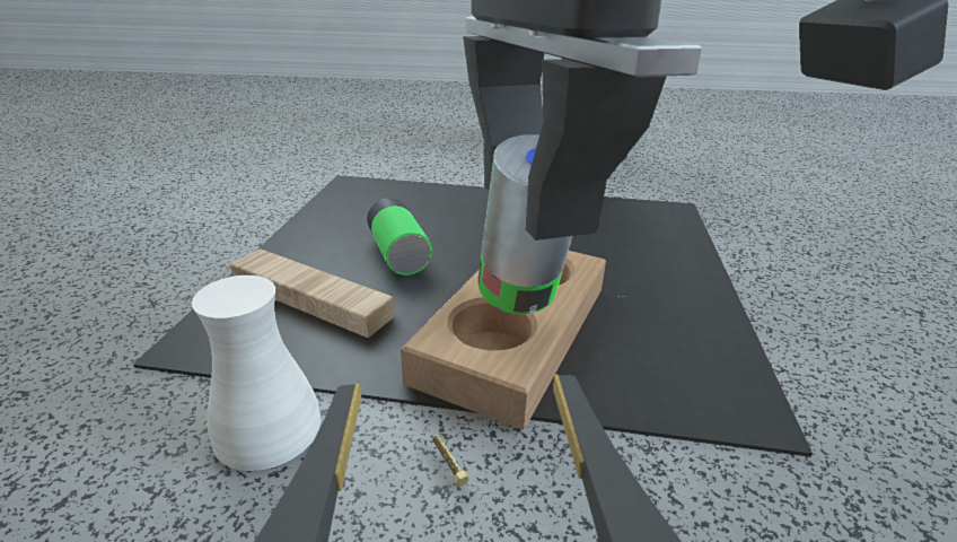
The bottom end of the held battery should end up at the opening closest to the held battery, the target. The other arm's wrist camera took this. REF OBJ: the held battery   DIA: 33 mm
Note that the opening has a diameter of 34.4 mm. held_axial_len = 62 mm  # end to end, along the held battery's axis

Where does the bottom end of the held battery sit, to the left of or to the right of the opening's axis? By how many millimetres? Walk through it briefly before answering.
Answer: Tip at (517, 284), opening at (492, 321)
Gap along the axis ≈ 16.6 mm
Pushed straight in, it lands at (514, 317)
Its miss has a component of 22.2 px right
Scale that way ≈ 2.34 px/mm
Offset = 22.2 / 2.34 = 9.5 mm
So: 9.5 mm right

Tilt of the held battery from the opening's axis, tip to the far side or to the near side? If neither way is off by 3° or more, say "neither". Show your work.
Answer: Tip at (517, 284)
20 mm back along its center line: (524, 249)
If it were straight, that would be at (520, 242)
The difference has a component of 5.7 px to the near side
At about 1.19 px/mm, that's 5.7 / 1.19 = 4.8 mm
Its tail end leans asin(4.8 / 20) = 14° that way, so its tip points to the far side
So: Far side

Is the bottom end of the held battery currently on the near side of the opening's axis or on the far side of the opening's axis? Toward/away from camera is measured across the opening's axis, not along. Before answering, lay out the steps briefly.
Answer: Tip at (517, 284), opening at (492, 321)
Gap along the axis ≈ 16.6 mm
Pushed straight in, it lands at (514, 317)
Its miss has a component of 5.9 px to the far side
Scale that way ≈ 1.37 px/mm
Offset = 5.9 / 1.37 = 4.3 mm
So: Far side

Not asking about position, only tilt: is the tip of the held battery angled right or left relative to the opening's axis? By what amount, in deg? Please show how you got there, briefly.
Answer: Tip at (517, 284)
20 mm back along its center line: (524, 249)
If it were straight, that would be at (520, 242)
The difference has a component of 4.5 px right
At about 2.55 px/mm, that's 4.5 / 2.55 = 1.8 mm
Its tail end leans asin(1.8 / 20) = 5° that way, so its tip points left
So: 5° left

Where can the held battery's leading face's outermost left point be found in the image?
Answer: (477, 280)

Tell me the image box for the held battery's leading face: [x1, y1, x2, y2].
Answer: [477, 257, 556, 314]

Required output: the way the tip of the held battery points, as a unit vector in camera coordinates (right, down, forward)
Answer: [-0.09, 0.71, 0.70]

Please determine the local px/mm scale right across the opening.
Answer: 2.4

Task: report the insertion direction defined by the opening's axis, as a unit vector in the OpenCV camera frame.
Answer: [-0.02, 0.86, 0.51]

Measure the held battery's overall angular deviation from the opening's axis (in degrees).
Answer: 15
